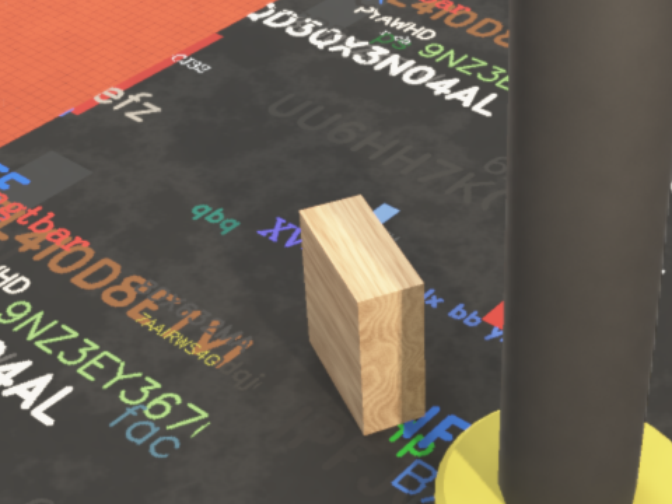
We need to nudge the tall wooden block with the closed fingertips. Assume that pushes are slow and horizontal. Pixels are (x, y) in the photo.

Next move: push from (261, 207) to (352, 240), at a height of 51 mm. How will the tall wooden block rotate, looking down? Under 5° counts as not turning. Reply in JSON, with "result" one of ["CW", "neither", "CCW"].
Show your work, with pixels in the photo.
In the photo, it goes mostly right.
The center of mass is at (362, 314). Projected to the push's height, it's at (360, 275).
The push's line passes above the center of mass.
Pushing right, above the center of mass, turns it clockwise.
Answer: {"result": "CW"}
